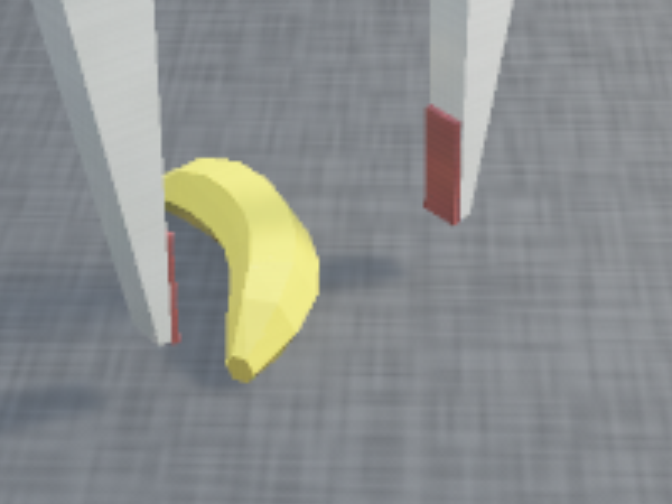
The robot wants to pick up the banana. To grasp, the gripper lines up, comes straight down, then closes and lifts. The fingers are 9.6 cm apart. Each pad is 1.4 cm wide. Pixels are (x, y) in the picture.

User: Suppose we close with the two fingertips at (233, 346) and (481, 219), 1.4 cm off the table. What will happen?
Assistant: It slips out of the fingers as they lift.
